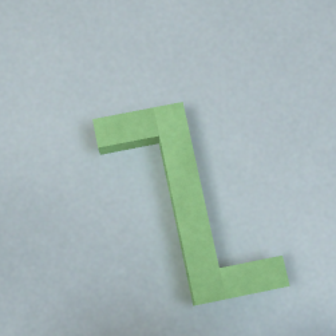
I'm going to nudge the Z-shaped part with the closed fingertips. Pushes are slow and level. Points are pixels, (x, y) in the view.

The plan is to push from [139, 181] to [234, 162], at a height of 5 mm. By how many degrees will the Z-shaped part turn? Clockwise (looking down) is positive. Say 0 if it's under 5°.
35
